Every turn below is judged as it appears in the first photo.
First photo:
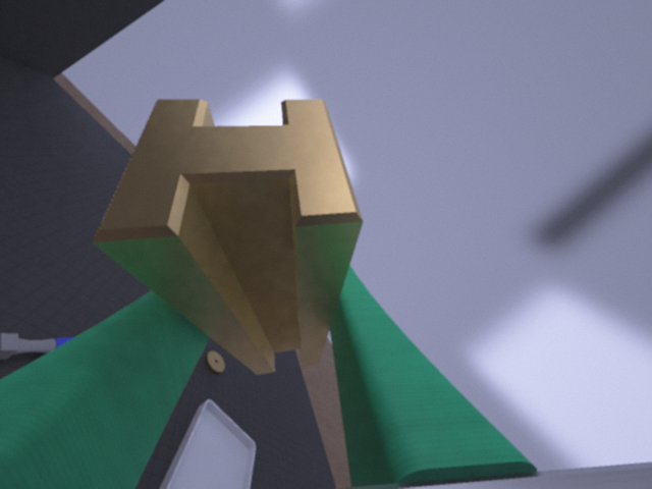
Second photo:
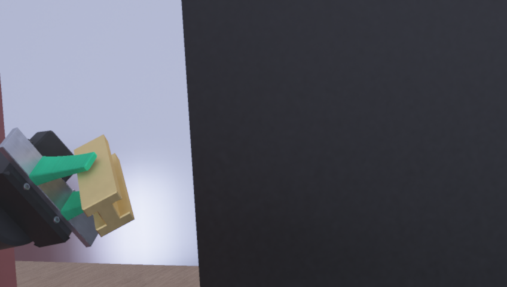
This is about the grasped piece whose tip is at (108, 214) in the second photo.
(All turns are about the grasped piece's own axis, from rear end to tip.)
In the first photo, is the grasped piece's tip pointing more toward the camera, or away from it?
Away

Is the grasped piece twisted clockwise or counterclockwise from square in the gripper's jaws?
Counterclockwise

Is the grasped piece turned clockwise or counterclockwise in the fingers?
Counterclockwise
